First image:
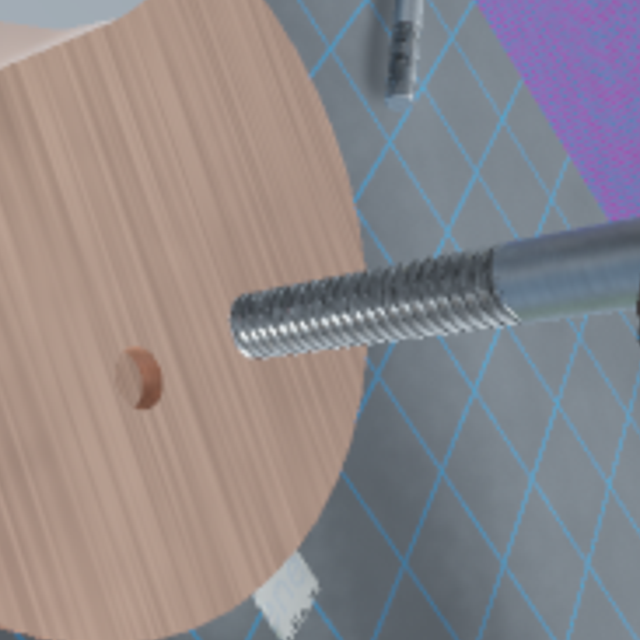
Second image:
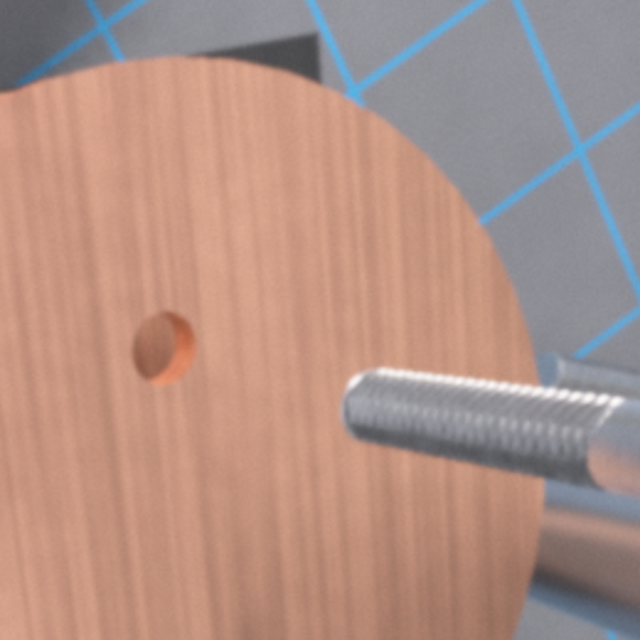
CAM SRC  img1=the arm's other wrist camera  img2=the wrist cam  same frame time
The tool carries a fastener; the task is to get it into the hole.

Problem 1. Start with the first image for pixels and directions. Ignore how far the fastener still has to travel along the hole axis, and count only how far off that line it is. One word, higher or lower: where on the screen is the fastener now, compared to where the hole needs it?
higher
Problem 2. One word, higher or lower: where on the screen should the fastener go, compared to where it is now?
lower
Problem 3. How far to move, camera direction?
7.4 mm away from the camera.
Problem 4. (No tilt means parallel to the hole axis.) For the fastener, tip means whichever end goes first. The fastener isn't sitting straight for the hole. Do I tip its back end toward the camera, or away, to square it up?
Toward
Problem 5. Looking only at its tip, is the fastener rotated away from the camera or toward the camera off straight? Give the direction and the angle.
Toward the camera, 2°
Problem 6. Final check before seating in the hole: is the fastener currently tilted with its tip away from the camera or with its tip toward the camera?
It is tilted with its tip 2° toward the camera.
